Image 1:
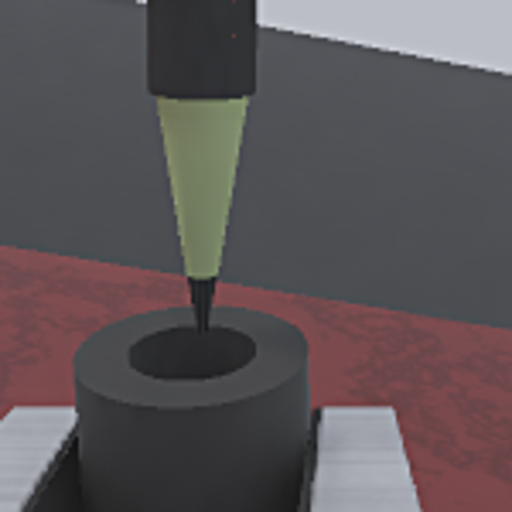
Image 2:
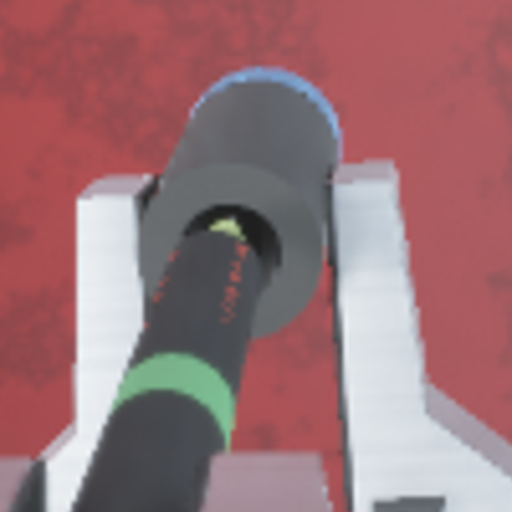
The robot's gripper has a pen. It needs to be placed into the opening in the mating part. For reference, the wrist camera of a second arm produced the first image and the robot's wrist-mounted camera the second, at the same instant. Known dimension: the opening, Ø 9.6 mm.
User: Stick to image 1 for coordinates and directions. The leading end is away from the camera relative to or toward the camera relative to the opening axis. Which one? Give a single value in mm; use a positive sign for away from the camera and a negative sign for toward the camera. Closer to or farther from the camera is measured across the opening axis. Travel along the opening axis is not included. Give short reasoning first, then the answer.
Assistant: Image 1: leading end at (202, 331), opening at (192, 351)
Image 2: leading end at (230, 219), opening at (229, 253)
Let g be the gap along the axis, d the offset away from image 1's camera, and s the offset to the right in image 1
s ≈ 0.8 mm
In image 1 it looks 1.5 mm out along the axis: 0.91 g + 0.43 d = 1.5
In image 2 it looks -2.9 mm out along the axis: 0.33 g - 0.82 d - 0.47 s = -2.9
Solving: g = 0.2 mm, d = 3.1 mm
Final answer: 3.1

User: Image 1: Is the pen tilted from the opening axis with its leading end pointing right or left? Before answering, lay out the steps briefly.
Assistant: Leading end at (202, 331)
20 mm back along its center line: (202, 73)
If it were straight, that would be at (192, 76)
The difference has a component of 10.6 px right
At about 13.9 px/mm, that's 10.6 / 13.9 = 0.8 mm
Its back end leans asin(0.8 / 20) = 2° that way, so its leading end points left
Final answer: left
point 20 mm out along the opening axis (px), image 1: (180, 89)
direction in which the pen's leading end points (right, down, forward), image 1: [-0.03, 0.98, 0.22]
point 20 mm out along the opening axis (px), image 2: (205, 331)
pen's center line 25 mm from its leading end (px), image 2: (207, 298)
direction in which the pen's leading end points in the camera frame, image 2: [-0.02, -0.16, 0.99]
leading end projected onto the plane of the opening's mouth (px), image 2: (230, 219)
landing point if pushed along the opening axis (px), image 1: (202, 333)

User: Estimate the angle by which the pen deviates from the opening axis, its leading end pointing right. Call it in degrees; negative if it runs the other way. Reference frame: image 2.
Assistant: 0

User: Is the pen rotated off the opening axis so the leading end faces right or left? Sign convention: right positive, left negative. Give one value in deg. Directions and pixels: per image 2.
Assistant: 0
